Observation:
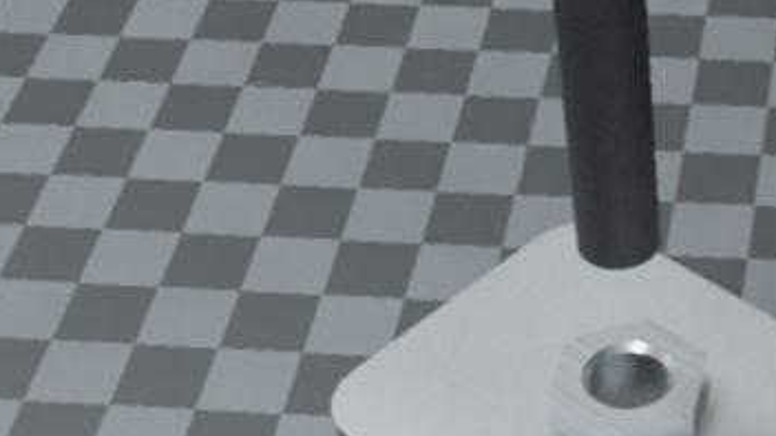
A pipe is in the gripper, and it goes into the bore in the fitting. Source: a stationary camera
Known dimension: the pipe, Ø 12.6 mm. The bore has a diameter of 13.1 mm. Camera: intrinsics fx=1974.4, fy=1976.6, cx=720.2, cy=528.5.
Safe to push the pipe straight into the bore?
Yes. It's lined up and straight, so push it straight in.
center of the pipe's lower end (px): (618, 242)
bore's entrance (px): (629, 375)
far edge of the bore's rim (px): (627, 347)
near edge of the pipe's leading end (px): (620, 270)
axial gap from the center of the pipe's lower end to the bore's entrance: 27.5 mm
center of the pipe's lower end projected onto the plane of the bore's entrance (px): (629, 375)
